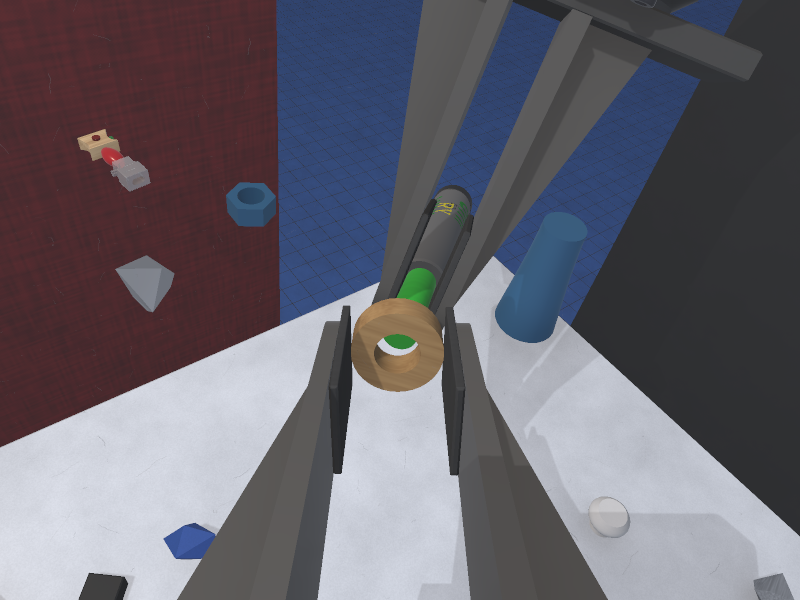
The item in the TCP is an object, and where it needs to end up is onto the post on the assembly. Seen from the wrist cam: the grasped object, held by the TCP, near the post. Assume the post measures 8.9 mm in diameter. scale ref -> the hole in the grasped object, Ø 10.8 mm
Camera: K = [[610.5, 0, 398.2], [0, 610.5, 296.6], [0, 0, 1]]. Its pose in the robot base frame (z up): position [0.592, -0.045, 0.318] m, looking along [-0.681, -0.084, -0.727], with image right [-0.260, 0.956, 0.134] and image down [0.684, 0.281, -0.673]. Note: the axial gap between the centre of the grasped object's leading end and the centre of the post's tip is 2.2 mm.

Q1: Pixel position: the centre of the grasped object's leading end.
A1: (397, 336)
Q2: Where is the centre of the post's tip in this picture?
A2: (399, 333)
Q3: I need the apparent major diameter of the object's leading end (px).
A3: 89
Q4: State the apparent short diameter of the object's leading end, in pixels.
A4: 75
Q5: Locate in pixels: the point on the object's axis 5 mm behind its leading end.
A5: (397, 348)
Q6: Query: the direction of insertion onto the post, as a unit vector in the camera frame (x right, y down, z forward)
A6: [0.21, -0.46, 0.86]
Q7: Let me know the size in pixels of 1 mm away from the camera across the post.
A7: 3.4
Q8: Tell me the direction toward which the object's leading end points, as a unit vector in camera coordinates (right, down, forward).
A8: [0.01, -0.47, 0.88]
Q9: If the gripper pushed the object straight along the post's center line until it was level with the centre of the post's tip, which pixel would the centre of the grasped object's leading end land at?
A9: (399, 332)
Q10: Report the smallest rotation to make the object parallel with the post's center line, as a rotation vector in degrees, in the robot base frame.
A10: [3, 2, -11]
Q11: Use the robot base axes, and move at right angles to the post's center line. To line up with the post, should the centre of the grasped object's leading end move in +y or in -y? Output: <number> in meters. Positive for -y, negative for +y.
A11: -0.0001
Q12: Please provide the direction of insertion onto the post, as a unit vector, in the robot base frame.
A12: [-0.96, 0.00, -0.29]
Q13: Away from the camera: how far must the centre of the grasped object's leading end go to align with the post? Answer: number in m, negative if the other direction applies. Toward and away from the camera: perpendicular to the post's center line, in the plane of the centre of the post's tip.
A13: 0.0005
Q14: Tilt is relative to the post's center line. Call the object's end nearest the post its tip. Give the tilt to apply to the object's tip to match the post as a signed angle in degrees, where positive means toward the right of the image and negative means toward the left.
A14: +11.1°
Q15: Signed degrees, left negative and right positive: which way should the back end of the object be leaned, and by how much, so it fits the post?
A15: -11.1°
